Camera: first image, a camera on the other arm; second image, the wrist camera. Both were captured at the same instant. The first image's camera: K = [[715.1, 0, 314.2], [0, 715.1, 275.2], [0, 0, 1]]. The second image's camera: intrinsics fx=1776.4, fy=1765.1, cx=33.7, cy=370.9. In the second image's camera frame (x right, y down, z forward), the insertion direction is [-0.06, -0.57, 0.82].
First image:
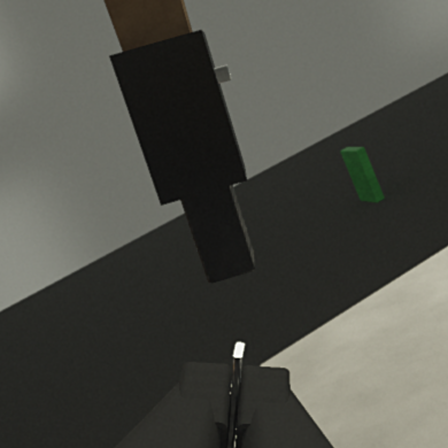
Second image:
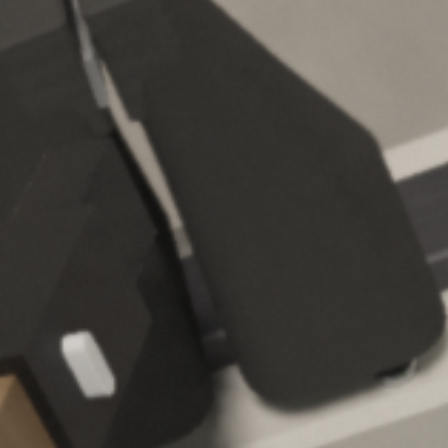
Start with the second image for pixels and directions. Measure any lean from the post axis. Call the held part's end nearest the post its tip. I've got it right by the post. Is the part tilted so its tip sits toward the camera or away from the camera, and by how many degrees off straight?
Tip toward the camera, 2.9°
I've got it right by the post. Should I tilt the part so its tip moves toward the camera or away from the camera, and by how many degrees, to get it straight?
Tip away from the camera, 2.9°
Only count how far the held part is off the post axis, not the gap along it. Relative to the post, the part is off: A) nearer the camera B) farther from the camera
B
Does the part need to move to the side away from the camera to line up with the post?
No
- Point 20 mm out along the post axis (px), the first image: [250, 221]
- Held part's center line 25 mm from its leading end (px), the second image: [14, 376]
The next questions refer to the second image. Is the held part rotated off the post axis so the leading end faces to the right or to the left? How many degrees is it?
Right, 21.4 degrees
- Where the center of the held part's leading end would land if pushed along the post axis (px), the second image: [88, 117]
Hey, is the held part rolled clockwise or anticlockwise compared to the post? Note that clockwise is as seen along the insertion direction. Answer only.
Anticlockwise
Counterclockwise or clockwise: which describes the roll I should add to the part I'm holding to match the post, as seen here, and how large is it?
Clockwise, 6.1°.
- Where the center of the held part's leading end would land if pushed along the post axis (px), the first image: [224, 357]
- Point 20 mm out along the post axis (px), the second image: [118, 189]
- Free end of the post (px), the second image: [97, 83]
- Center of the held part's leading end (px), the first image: [232, 267]
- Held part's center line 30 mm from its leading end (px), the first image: [162, 50]
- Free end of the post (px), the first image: [238, 350]
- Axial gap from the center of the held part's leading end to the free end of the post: 14 mm
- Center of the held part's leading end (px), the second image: [101, 191]
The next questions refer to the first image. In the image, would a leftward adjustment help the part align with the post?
No
